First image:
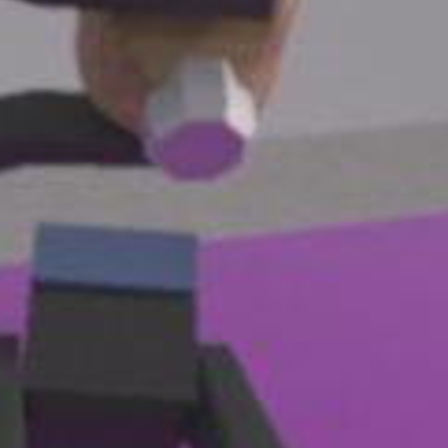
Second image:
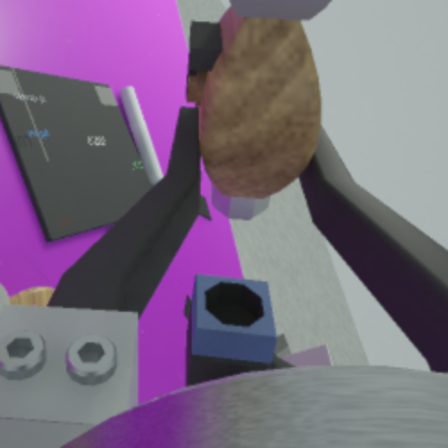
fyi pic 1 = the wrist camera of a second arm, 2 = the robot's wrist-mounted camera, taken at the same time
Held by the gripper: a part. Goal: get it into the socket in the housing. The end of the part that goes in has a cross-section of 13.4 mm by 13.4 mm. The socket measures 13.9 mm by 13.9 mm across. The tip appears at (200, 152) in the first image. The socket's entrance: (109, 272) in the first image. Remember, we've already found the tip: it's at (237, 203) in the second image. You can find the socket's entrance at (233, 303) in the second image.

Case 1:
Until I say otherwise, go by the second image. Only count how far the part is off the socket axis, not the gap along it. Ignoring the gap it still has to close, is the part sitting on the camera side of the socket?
No

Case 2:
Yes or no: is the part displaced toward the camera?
No

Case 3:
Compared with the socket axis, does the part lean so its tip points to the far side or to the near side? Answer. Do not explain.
Far side

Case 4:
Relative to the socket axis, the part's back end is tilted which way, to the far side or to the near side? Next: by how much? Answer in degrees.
Near side, 5 deg

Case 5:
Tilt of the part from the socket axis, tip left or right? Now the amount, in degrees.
Right, 1 deg
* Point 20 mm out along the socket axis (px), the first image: (116, 146)
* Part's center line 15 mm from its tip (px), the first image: (190, 70)
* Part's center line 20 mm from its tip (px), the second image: (248, 133)
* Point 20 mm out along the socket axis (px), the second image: (247, 237)
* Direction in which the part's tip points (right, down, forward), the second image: [-0.03, 0.84, 0.54]
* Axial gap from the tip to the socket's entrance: 0.0212 m
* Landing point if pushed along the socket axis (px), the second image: (225, 271)
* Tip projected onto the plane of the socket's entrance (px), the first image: (198, 286)
